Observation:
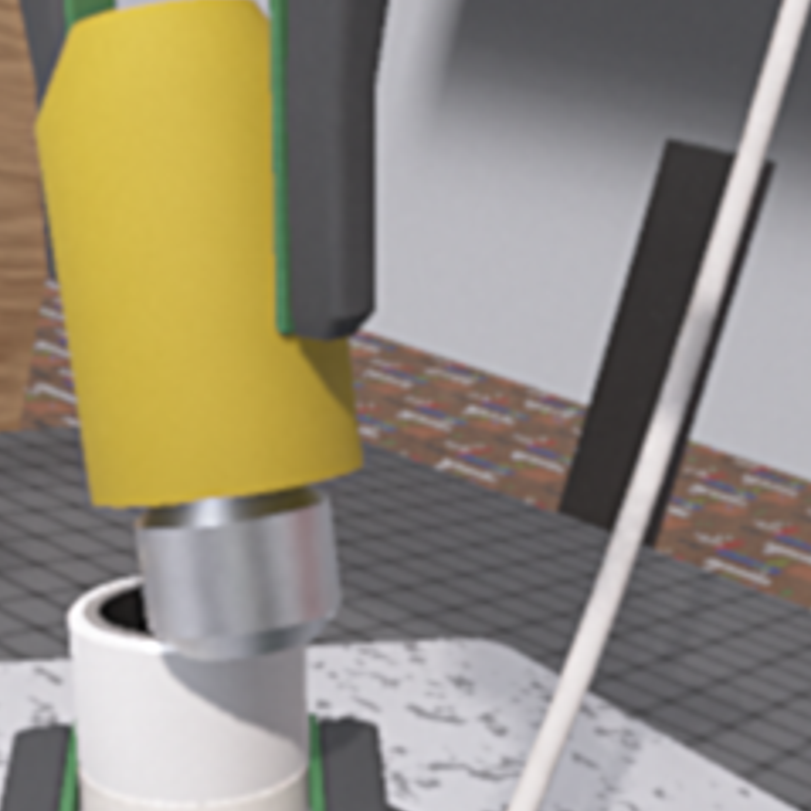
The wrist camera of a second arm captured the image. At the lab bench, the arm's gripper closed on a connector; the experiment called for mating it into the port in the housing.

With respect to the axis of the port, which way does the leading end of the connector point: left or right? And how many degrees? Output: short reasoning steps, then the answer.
Leading end at (249, 643)
50 mm back along its center line: (166, 37)
If it were straight, that would be at (232, 24)
The difference has a component of 65.6 px left
At about 12.81 px/mm, that's 65.6 / 12.81 = 5.1 mm
Its rear end leans asin(5.1 / 50) = 6° that way, so its leading end points right
So: 6° right

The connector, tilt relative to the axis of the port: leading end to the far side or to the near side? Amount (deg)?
9° to the near side

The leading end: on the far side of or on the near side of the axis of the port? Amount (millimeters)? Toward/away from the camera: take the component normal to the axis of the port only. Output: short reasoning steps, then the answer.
Leading end at (249, 643), port at (187, 606)
Gap along the axis ≈ 1.2 mm
Pushed straight in, it lands at (249, 656)
Its miss has a component of 51.9 px to the near side
Scale that way ≈ 3.72 px/mm
Offset = 51.9 / 3.72 = 14.0 mm
So: 14.0 mm to the near side

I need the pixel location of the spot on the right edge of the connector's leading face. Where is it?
(316, 634)

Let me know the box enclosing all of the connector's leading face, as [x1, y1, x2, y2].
[183, 628, 315, 659]

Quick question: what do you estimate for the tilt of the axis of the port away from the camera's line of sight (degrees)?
71

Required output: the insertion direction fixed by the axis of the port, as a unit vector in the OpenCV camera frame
[0.04, 0.94, 0.35]
